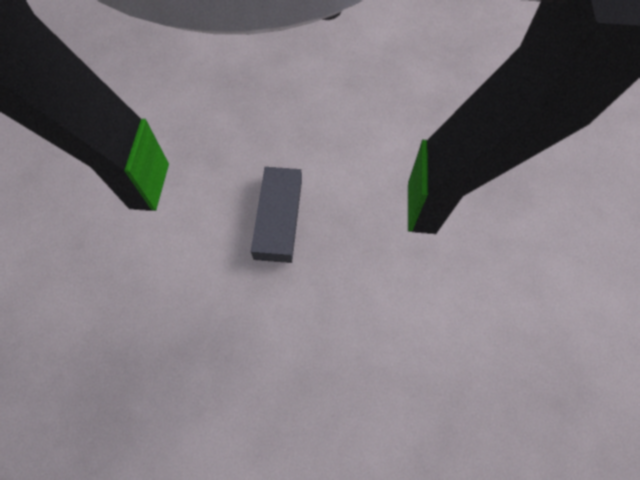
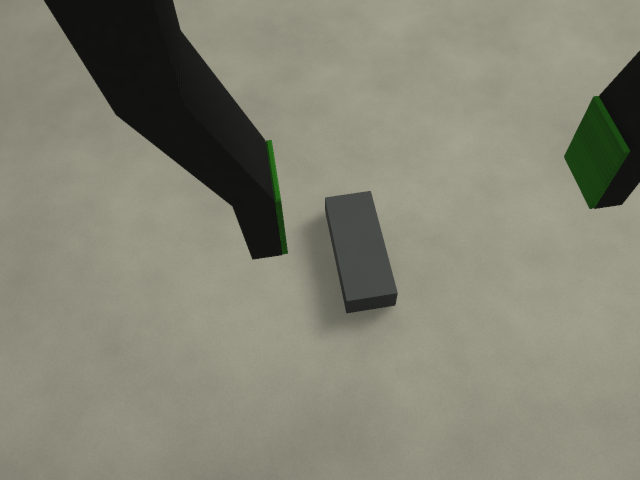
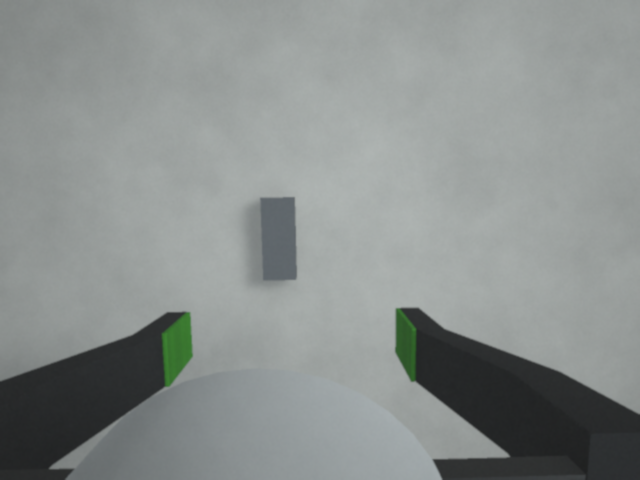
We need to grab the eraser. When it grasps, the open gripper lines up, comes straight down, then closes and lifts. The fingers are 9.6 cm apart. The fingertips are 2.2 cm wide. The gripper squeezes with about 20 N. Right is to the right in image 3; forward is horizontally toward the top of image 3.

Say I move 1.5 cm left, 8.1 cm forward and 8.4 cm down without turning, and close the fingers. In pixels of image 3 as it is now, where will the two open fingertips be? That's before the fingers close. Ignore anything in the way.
(206, 174) and (347, 172)

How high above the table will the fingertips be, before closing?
0.5 cm

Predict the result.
The fingers miss it, and close on air.
